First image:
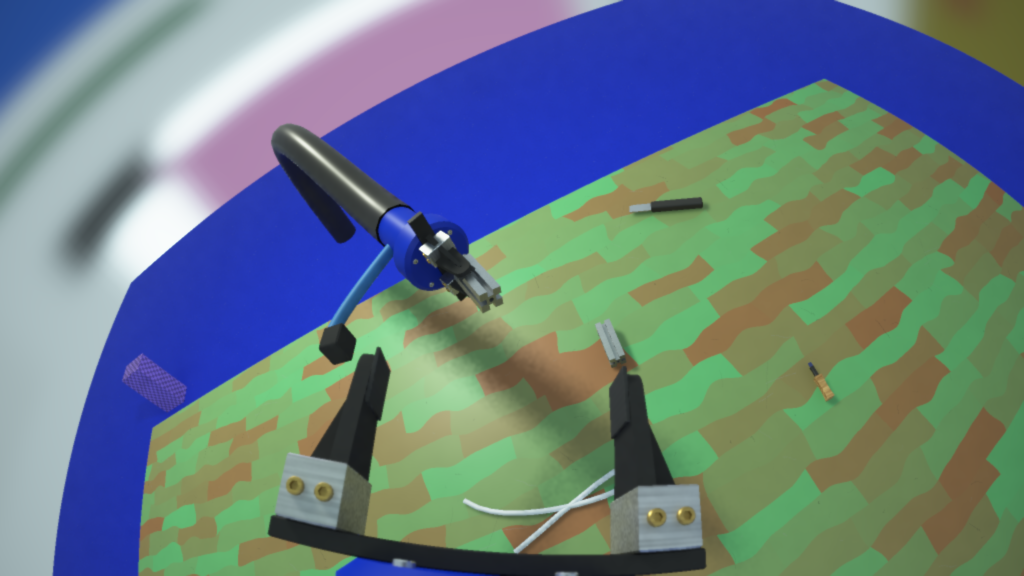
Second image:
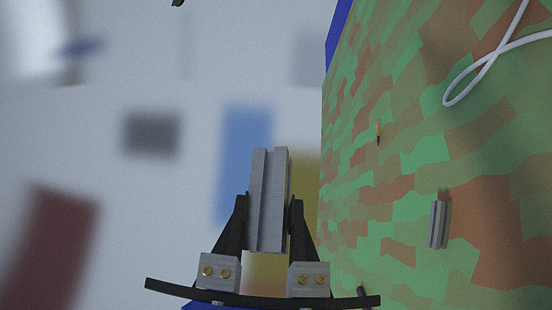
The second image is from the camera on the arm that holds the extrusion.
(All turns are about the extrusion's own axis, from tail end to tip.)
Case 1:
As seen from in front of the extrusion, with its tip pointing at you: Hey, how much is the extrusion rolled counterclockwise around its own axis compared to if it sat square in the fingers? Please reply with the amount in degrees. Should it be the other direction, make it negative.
-15
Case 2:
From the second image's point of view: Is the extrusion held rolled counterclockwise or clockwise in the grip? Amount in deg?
Counterclockwise, 15 degrees
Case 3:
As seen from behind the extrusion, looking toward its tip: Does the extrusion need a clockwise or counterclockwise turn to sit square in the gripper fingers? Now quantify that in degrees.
Clockwise, 15 degrees
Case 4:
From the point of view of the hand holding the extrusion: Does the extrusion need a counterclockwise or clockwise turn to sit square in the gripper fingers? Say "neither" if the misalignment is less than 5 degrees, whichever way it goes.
Clockwise
